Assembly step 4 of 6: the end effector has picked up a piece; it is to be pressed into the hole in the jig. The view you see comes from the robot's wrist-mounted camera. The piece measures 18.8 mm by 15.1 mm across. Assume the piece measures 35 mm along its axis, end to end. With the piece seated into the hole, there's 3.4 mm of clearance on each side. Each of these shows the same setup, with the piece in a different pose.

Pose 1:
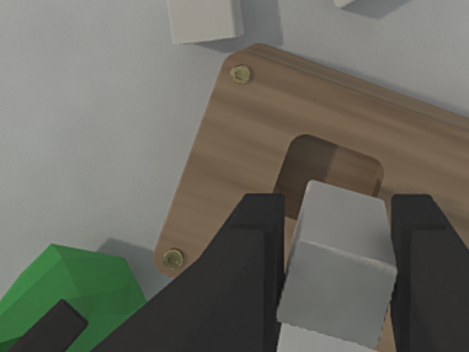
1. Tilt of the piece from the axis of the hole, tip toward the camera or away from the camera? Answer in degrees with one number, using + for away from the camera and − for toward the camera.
0

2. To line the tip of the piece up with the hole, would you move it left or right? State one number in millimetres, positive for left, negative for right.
3.0

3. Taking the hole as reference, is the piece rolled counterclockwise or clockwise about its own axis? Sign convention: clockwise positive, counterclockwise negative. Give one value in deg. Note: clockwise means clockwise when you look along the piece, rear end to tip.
-4

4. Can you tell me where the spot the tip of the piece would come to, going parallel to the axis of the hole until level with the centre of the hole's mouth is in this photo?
(338, 203)

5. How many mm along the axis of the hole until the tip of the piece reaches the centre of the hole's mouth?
11.4 mm

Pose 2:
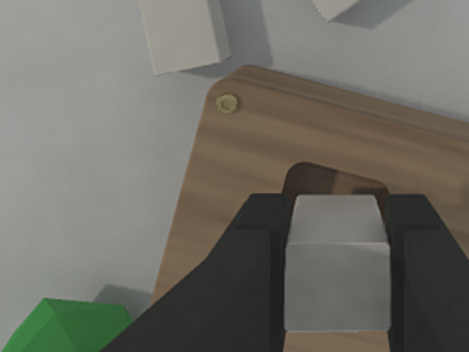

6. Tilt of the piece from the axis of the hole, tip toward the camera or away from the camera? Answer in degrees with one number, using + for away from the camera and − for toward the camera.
5

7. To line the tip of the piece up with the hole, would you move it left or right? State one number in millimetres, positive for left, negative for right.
1.3

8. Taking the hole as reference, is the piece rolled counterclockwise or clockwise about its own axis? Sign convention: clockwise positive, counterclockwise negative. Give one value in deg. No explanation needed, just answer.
-15

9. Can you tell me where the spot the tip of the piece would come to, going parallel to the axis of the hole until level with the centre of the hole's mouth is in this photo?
(335, 226)

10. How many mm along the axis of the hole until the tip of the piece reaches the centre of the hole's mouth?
0.9 mm

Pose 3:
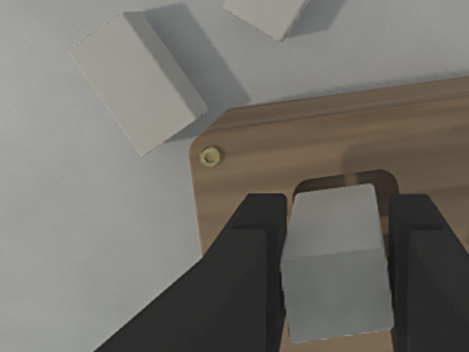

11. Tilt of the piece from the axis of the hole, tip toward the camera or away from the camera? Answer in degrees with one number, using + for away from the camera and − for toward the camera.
0

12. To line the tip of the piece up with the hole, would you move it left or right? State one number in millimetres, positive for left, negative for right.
-2.6

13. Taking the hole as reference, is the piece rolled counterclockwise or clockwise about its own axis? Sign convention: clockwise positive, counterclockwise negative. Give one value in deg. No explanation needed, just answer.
0

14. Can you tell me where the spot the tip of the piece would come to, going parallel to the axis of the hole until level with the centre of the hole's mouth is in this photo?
(338, 216)

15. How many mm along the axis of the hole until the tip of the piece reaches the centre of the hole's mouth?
1.8 mm

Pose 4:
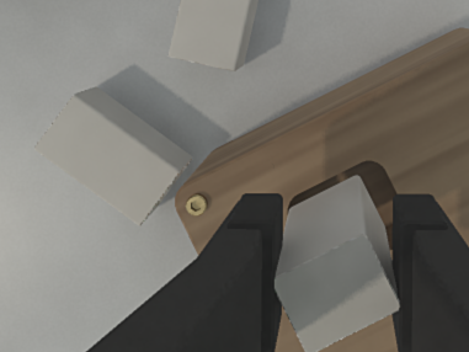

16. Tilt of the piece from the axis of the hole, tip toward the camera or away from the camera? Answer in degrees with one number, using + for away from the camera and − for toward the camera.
0

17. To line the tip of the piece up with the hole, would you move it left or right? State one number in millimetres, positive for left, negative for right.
-3.0

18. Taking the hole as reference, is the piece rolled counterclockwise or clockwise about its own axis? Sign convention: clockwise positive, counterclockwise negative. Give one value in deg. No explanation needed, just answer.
0

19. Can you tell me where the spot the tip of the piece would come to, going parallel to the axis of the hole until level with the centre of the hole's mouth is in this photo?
(337, 218)

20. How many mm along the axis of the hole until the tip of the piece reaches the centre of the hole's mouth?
0.8 mm

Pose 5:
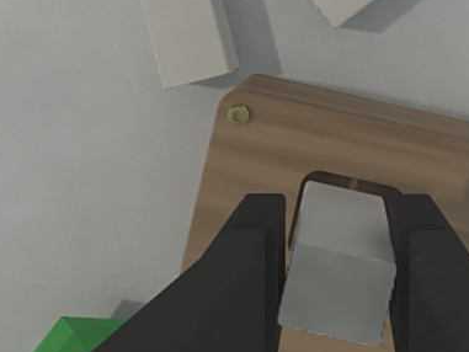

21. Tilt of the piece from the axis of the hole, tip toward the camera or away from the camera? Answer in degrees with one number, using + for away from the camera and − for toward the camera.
0

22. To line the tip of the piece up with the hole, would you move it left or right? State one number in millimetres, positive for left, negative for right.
-2.0

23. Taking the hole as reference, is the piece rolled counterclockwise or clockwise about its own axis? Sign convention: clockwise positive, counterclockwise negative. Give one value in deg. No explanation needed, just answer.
0

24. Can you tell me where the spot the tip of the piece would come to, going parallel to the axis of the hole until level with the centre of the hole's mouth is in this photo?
(338, 219)

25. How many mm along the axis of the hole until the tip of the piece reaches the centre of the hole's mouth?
0.2 mm

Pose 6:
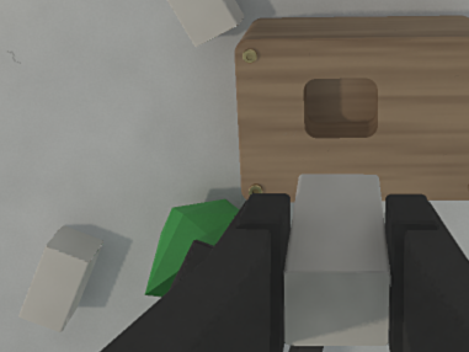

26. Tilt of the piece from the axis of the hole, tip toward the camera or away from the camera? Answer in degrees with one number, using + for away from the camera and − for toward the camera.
0

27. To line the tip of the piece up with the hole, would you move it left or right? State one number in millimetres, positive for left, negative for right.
-0.1

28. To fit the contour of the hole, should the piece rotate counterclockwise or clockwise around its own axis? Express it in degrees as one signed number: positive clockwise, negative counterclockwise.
-1

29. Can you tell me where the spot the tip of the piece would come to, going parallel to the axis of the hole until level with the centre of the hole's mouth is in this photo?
(340, 102)

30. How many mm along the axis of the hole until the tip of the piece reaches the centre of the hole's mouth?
65.4 mm

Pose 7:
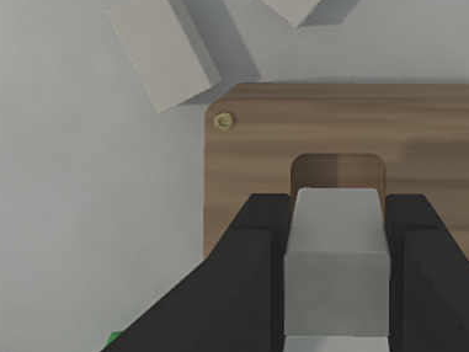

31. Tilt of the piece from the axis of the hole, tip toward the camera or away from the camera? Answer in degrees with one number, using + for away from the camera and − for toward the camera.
0

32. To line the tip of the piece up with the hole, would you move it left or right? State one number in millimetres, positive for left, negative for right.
0.0

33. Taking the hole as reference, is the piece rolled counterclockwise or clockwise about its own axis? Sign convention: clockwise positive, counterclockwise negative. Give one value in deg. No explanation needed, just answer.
0

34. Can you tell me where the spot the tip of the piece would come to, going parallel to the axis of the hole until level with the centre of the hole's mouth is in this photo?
(338, 194)

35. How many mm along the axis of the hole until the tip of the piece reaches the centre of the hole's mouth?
18.5 mm

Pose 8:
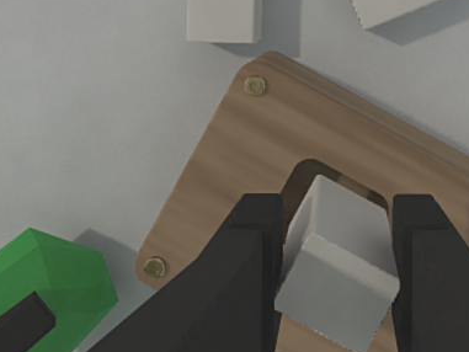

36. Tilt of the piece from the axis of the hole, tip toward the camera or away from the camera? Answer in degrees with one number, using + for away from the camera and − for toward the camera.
0

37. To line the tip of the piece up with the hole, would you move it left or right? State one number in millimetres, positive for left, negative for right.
2.5

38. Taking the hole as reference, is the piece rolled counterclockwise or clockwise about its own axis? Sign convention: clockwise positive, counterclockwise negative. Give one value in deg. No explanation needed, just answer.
0

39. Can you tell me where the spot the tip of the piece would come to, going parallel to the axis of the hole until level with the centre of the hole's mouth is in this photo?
(337, 214)

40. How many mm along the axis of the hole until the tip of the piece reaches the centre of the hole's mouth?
3.3 mm
